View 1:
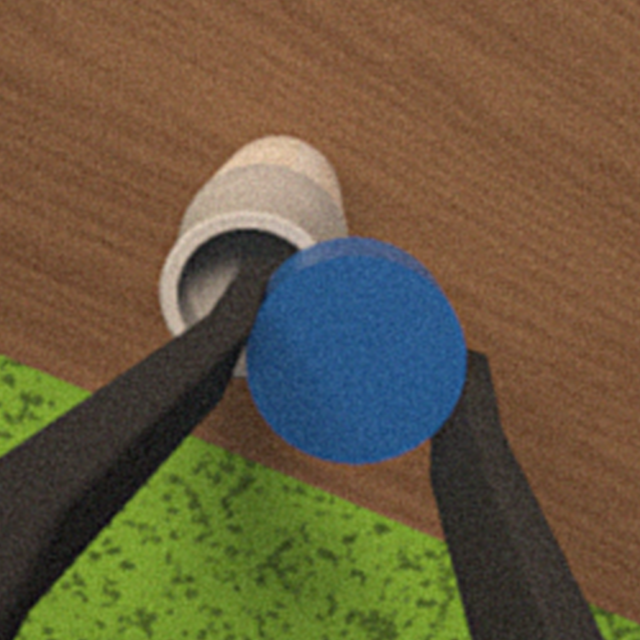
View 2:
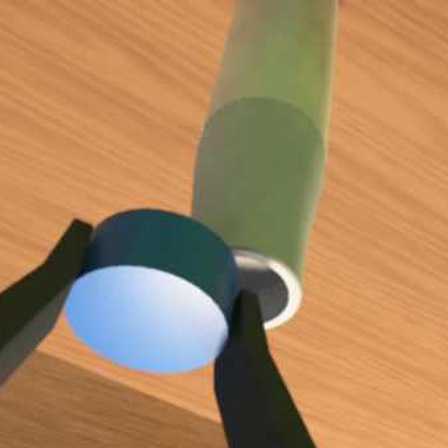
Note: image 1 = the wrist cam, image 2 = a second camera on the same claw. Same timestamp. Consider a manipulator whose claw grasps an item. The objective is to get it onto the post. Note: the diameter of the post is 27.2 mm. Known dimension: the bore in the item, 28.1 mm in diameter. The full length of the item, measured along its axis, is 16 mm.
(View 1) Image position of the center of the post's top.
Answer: (250, 298)
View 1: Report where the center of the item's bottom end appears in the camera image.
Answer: (354, 334)
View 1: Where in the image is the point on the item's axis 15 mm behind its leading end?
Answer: (358, 361)
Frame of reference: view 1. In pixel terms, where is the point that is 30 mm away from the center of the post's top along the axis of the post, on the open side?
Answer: (234, 351)
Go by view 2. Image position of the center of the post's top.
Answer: (238, 293)
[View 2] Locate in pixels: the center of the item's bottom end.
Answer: (162, 265)
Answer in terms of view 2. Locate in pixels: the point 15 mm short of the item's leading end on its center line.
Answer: (147, 320)
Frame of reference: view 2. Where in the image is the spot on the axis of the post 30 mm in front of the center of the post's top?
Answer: (217, 410)
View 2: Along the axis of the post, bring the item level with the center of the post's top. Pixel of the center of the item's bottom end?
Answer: (163, 264)
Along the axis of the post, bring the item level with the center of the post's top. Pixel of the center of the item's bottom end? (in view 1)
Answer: (354, 334)
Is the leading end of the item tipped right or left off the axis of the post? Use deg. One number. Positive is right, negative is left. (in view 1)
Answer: 0
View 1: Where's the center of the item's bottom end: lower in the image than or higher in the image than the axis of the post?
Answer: Lower
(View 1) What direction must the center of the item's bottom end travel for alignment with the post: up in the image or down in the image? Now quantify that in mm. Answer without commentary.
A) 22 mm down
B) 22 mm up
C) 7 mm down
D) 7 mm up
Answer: D
